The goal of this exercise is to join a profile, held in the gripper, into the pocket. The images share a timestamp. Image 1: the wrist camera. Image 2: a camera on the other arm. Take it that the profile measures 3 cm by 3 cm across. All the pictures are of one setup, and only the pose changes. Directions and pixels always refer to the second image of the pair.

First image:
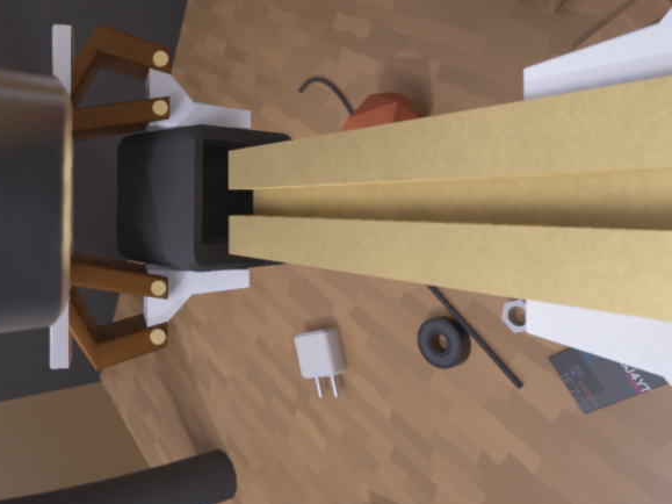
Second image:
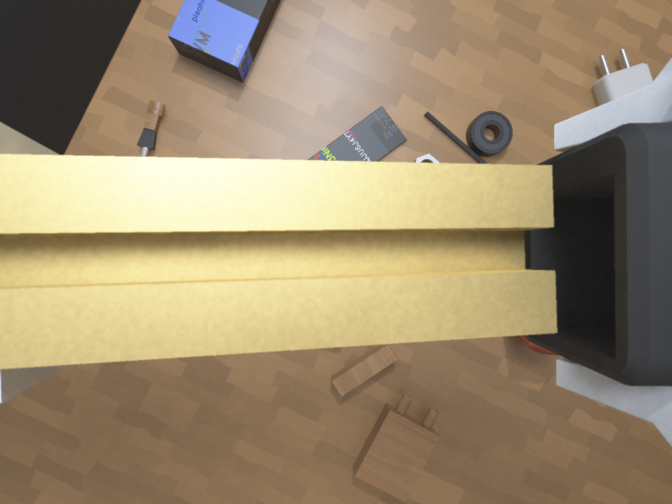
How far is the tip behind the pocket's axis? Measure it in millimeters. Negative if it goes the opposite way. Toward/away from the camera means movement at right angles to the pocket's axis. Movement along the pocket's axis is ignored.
1.7
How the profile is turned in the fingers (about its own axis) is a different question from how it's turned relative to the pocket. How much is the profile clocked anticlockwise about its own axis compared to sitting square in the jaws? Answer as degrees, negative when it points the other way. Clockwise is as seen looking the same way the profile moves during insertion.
0
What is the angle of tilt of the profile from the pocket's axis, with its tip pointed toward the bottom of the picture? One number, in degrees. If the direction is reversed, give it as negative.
-1
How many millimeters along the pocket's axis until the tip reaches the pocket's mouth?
11.8 mm

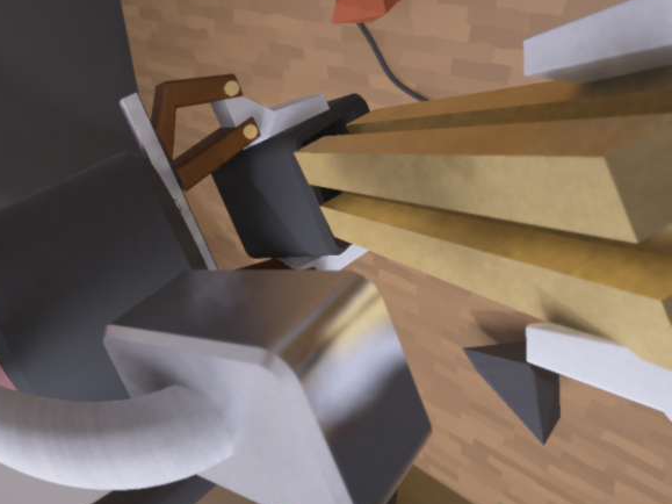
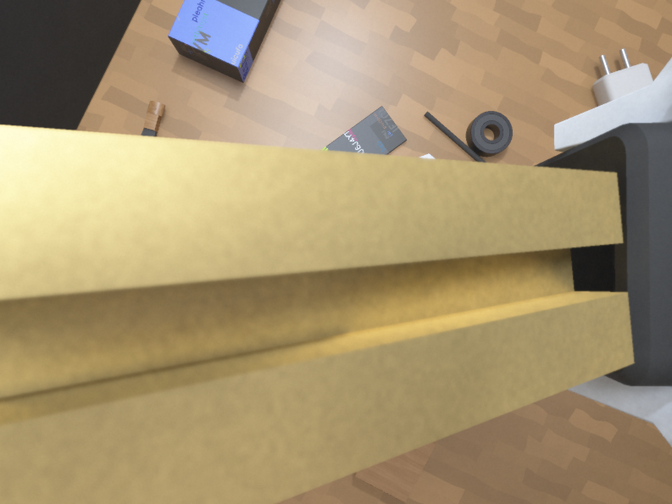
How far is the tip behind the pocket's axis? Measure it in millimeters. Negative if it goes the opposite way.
-9.2
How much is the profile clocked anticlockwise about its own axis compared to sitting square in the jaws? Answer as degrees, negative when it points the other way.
28
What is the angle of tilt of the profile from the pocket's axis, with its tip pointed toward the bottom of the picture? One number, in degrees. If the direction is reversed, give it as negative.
-4
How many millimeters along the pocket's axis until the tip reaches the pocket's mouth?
10.1 mm

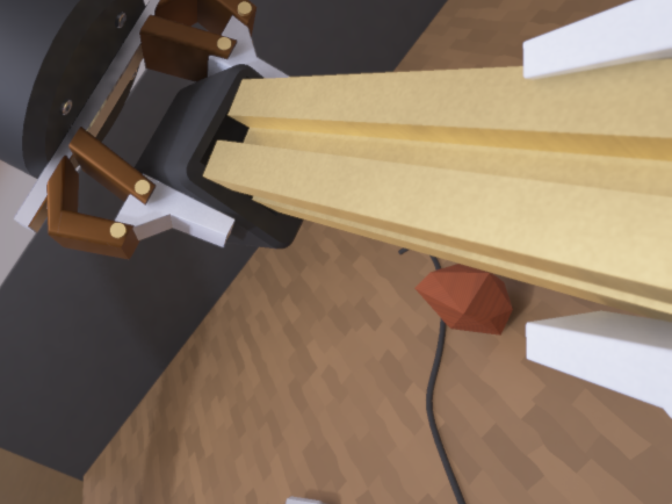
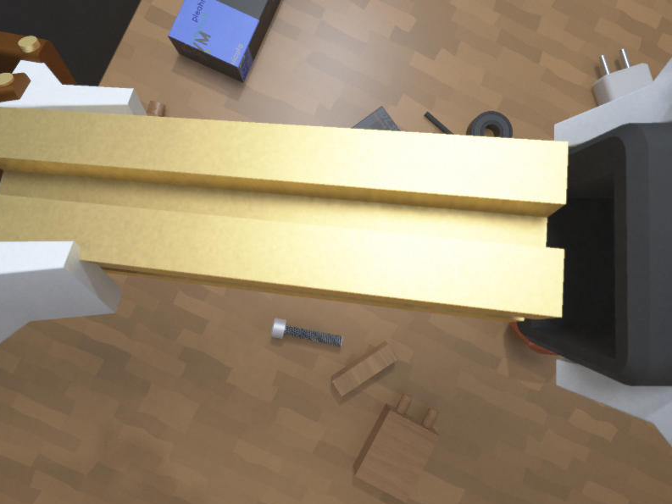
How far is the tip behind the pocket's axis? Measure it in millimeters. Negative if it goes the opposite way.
-3.9
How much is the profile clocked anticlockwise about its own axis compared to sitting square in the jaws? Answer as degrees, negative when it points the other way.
-21
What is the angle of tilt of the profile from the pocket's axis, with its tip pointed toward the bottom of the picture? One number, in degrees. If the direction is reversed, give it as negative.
6
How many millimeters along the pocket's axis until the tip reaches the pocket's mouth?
8.2 mm

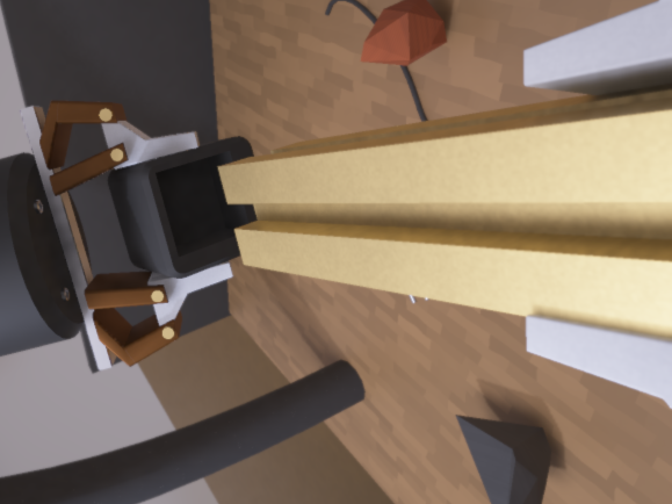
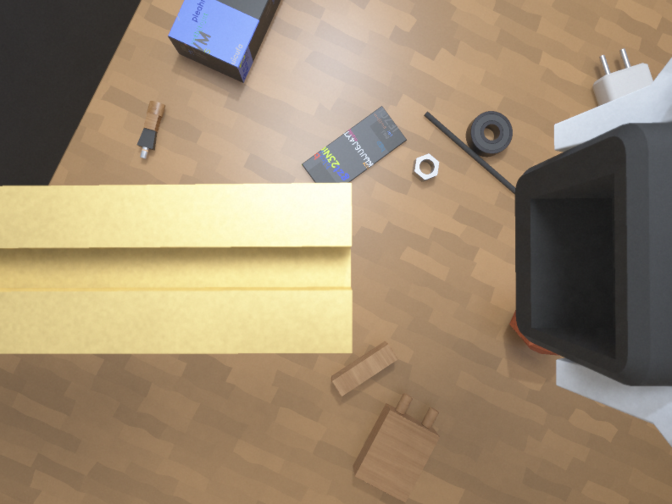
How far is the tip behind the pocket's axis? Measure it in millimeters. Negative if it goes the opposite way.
0.3
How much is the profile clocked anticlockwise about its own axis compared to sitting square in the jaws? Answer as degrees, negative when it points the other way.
16
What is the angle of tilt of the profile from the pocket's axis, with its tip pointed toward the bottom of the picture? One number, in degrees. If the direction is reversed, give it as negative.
0
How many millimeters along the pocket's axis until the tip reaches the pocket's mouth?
45.0 mm
